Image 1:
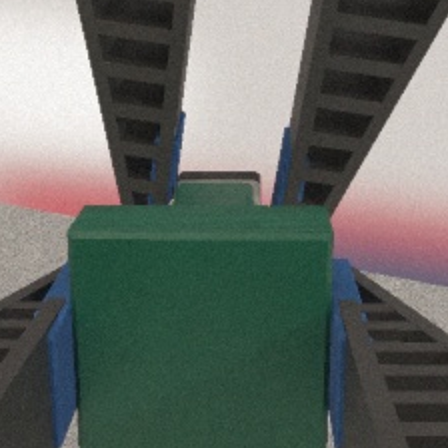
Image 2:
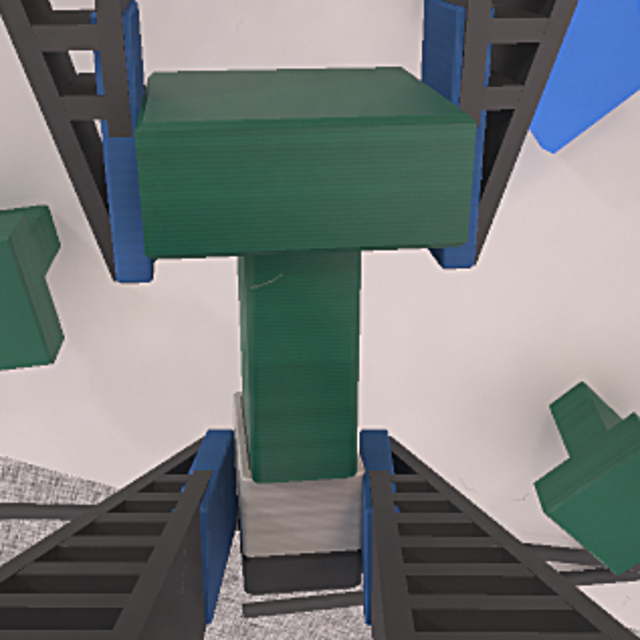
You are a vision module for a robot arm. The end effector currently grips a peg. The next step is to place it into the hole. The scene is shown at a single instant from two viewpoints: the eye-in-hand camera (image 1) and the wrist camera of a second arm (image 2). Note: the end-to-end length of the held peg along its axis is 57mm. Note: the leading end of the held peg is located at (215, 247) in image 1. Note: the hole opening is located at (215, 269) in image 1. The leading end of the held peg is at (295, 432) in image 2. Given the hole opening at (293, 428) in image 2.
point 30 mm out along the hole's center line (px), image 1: (207, 327)
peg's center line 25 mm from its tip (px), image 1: (210, 287)
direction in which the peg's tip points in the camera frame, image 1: [0.01, -0.28, 0.96]
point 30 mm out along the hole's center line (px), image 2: (292, 268)
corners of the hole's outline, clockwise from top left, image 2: (239, 393), (330, 389), (356, 468), (249, 474)
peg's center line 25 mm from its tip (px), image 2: (294, 297)
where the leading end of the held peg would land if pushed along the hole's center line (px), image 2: (295, 445)
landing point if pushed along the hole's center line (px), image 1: (216, 243)

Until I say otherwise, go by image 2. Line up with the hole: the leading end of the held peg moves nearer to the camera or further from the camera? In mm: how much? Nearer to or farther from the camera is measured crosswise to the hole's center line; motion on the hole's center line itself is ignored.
6 mm further

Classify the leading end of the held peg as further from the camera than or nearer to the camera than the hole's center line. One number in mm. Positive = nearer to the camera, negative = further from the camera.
6

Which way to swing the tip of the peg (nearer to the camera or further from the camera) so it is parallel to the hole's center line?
nearer

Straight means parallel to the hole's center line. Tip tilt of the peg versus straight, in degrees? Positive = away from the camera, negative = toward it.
+3°

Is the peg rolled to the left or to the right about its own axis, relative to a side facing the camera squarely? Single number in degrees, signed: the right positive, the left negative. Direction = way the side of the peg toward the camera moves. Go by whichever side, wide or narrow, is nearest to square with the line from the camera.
6

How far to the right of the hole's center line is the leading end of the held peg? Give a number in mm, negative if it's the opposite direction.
0

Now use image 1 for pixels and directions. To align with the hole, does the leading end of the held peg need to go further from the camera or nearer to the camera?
further

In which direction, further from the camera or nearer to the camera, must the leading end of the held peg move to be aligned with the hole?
further
